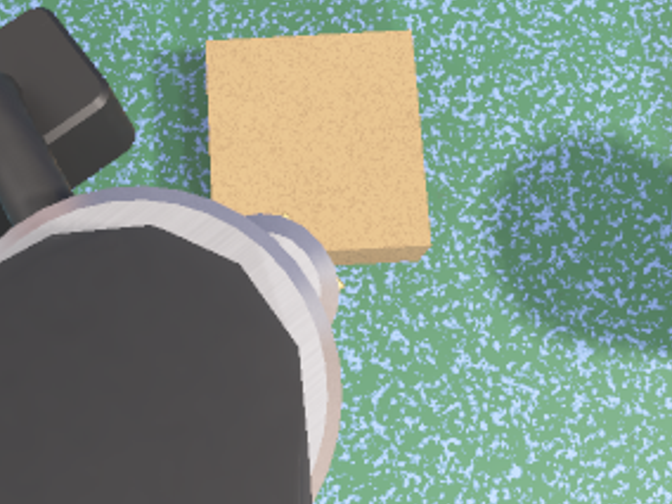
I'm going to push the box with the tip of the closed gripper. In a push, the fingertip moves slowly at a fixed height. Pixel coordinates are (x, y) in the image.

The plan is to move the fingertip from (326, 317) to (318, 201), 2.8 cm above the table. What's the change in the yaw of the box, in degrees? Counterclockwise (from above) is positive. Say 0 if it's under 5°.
0
